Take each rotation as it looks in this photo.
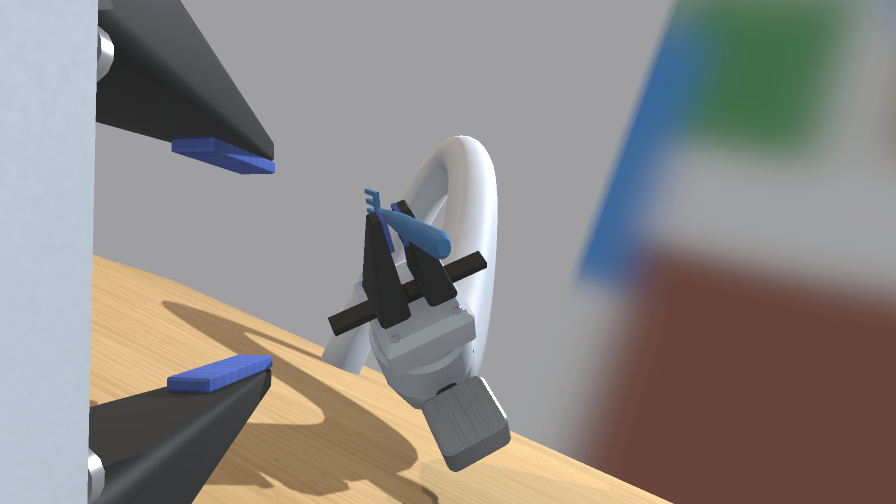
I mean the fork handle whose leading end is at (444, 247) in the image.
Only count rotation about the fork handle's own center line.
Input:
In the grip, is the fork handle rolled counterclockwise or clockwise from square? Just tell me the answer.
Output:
Clockwise
